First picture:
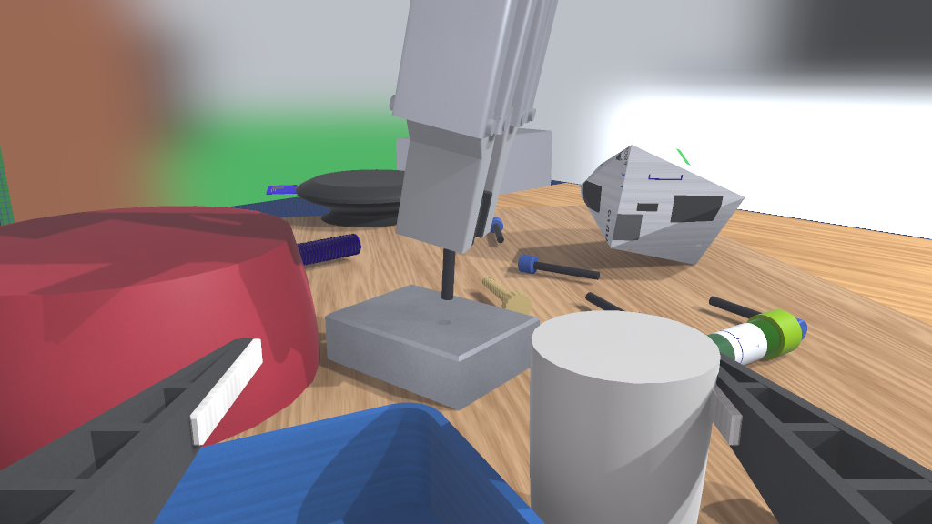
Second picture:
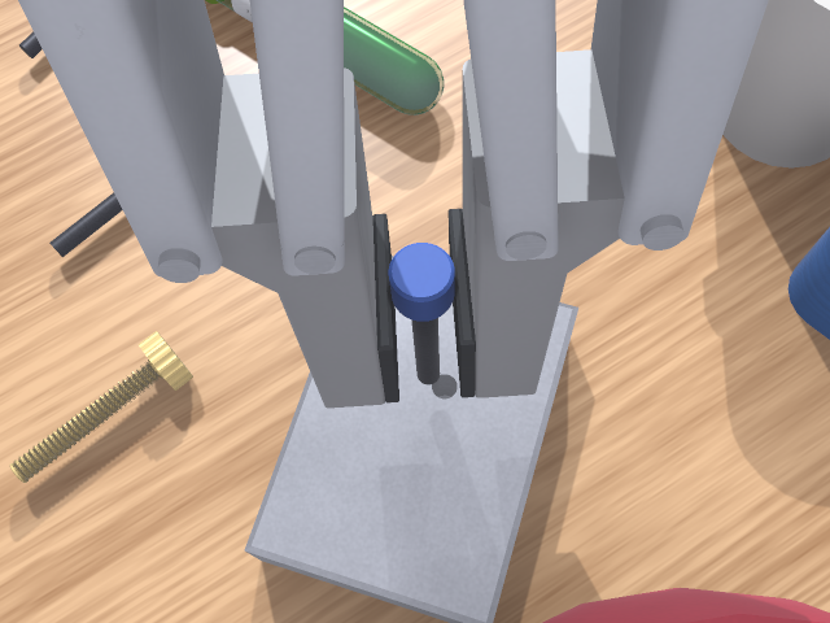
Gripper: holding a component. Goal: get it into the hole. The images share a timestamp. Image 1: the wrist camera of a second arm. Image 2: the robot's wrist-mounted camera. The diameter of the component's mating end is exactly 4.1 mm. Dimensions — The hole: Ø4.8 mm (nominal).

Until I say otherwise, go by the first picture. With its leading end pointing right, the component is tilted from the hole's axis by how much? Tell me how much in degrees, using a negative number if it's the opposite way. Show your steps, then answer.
Leading end at (447, 298)
10 mm back along its center line: (448, 270)
If it were straight, that would be at (447, 270)
The difference has a component of 1.5 px right
At about 2.93 px/mm, that's 1.5 / 2.93 = 0.5 mm
Its tail end leans asin(0.5 / 10) = 3° that way, so its leading end points left
Final answer: -3
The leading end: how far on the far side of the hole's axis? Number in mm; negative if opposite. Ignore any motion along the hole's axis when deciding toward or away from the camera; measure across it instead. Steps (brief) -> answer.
The first picture: leading end at (447, 298), hole at (444, 322)
The second picture: leading end at (428, 373), hole at (444, 386)
Let g be the gap along the axis, d the offset away from the first picture's camera, and s the offset to the right in the first picture
s ≈ 1.2 mm
In the first picture it looks 8.3 mm out along the axis: 0.93 g + 0.36 d = 8.3
In the second picture it looks -2.8 mm across the axis (right is positive): -0.92 d - 0.38 s = -2.8
Solving: g = 7.9 mm, d = 2.5 mm
Final answer: +2.5
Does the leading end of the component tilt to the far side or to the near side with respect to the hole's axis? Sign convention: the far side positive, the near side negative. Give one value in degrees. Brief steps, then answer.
Leading end at (447, 298)
10 mm back along its center line: (448, 270)
If it were straight, that would be at (447, 270)
The difference has a component of 0.2 px to the near side
At about 0.85 px/mm, that's 0.2 / 0.85 = 0.2 mm
Its tail end leans asin(0.2 / 10) = 1° that way, so its leading end points to the far side
Final answer: +1
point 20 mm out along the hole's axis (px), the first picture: (443, 266)
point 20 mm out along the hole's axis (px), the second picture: (444, 353)
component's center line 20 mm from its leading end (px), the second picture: (425, 331)
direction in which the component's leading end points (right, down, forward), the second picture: [0.04, 0.40, 0.92]
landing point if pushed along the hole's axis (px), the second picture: (429, 386)
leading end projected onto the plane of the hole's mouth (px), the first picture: (447, 319)
